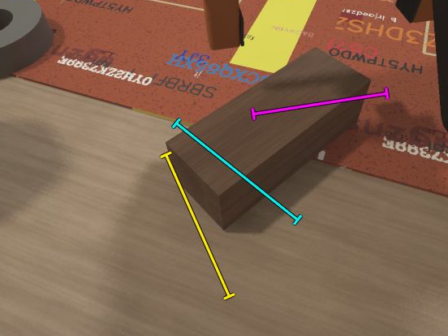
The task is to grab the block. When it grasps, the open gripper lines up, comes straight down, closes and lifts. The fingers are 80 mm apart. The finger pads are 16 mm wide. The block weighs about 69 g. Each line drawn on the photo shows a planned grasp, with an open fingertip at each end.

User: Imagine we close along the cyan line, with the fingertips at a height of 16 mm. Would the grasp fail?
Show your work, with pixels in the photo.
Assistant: Open fingertips: (176, 123) and (297, 219)
Way in: clear.
The fingers overlap it by 16 mm from their tips.
Width at the pads: 37 mm
Once gripped, the pads press on it head-on.
Weight: about 69 g
Center of mass: (273, 131), 30 mm horizontally from the middle of where it's gripped
The pads can hold that.
Answer: No.
